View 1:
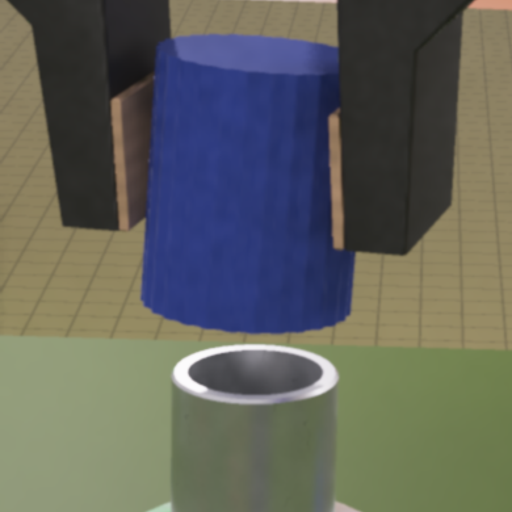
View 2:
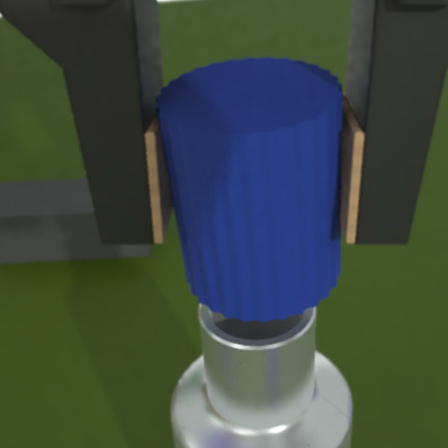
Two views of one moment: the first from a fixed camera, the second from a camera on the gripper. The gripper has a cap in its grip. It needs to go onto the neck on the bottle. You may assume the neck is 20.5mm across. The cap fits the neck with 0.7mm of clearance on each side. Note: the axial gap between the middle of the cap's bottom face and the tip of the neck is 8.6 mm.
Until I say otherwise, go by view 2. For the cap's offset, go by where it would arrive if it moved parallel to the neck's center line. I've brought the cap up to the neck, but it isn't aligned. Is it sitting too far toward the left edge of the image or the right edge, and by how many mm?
The right edge, 1.3 mm
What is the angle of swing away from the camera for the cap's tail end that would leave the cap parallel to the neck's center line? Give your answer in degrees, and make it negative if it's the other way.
3
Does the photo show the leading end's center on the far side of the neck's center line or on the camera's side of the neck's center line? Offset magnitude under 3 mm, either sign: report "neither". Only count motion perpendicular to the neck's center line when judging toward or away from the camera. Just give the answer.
neither
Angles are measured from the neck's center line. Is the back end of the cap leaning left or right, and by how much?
Left, 2°
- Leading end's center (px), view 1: [246, 304]
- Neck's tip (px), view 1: [255, 371]
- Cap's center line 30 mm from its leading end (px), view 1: [264, 64]
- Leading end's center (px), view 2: [263, 266]
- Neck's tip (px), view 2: [256, 306]
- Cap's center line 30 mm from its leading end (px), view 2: [249, 100]
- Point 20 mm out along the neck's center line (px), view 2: [252, 207]
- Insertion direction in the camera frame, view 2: [0.04, 0.86, 0.51]
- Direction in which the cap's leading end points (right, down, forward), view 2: [0.07, 0.82, 0.56]
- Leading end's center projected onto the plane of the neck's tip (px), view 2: [264, 306]
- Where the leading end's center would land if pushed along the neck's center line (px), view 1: [245, 370]
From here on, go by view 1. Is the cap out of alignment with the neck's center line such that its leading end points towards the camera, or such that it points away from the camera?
Towards
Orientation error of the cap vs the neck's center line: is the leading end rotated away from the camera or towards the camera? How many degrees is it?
Towards, 3 degrees
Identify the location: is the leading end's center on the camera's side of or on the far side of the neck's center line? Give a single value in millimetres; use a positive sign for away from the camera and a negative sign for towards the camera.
0.6
